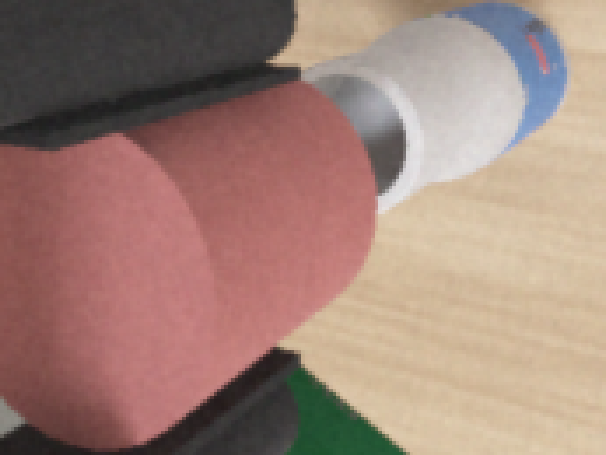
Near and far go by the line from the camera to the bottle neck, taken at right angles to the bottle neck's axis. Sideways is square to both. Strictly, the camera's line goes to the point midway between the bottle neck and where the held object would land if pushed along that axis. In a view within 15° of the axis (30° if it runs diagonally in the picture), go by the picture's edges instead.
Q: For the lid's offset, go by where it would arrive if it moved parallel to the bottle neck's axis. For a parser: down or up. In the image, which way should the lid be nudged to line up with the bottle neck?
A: up
